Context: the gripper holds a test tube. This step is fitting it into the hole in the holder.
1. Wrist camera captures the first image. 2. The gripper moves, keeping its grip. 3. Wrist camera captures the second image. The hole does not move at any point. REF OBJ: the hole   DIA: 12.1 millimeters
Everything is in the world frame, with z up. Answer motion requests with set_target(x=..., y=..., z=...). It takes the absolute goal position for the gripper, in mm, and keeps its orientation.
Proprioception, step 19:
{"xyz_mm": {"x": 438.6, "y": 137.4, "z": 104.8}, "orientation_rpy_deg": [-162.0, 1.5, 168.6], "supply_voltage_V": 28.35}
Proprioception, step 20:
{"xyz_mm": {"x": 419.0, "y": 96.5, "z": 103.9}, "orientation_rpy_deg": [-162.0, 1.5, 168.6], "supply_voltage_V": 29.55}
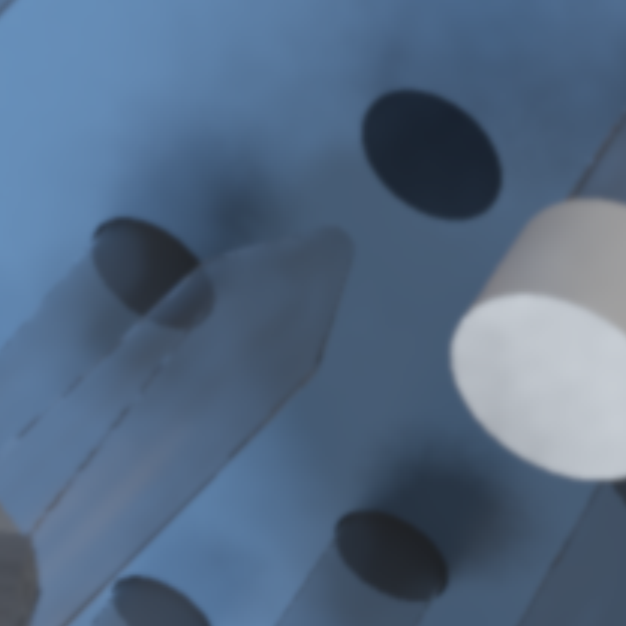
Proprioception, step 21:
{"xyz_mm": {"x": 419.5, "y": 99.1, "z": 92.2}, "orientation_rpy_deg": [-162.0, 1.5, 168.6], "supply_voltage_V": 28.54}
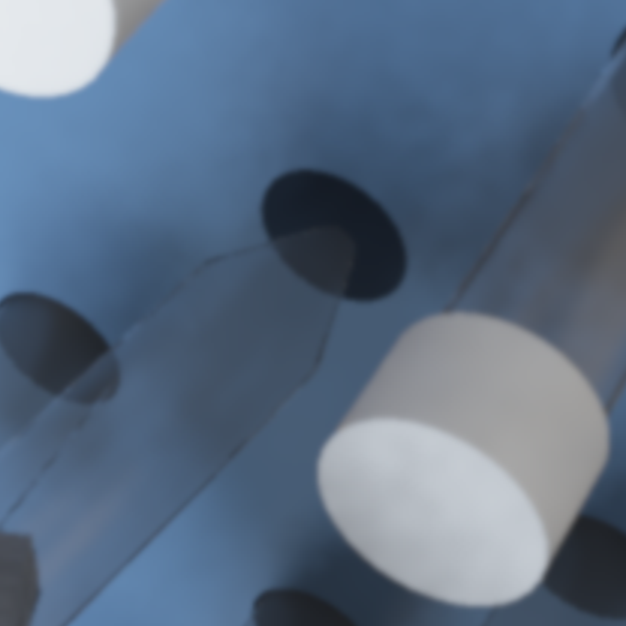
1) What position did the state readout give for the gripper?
{"x": 419.5, "y": 99.1, "z": 92.2}
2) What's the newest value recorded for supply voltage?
28.54 V
